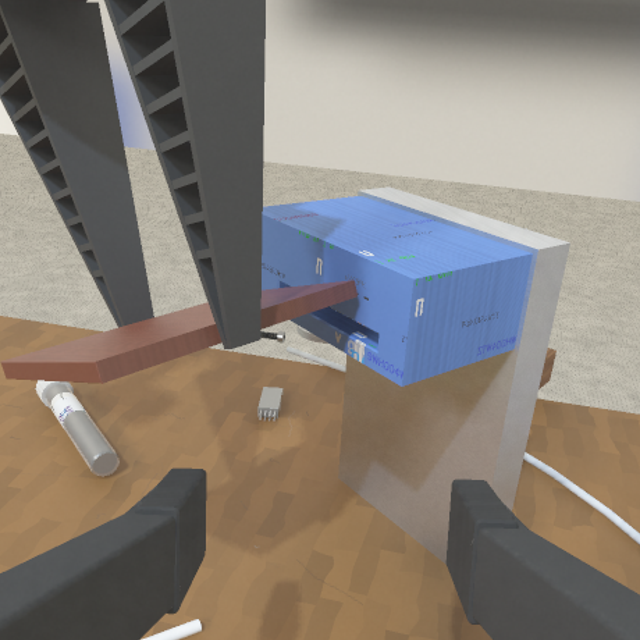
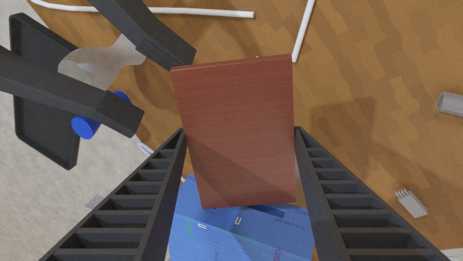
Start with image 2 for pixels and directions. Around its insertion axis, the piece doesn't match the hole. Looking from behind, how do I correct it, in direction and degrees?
Clockwise by 20°
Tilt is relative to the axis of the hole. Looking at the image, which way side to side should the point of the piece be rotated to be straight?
Left
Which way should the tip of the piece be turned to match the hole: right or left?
Left
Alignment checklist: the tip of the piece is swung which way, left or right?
right
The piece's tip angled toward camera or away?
toward
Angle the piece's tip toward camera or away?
away
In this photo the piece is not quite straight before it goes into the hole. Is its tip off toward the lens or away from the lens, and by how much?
Toward the lens, 3°
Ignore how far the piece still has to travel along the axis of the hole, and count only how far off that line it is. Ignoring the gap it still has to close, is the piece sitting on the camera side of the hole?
Yes
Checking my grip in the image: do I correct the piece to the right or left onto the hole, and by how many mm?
Left, 4 mm
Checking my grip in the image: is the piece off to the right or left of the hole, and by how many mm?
Right, 4 mm
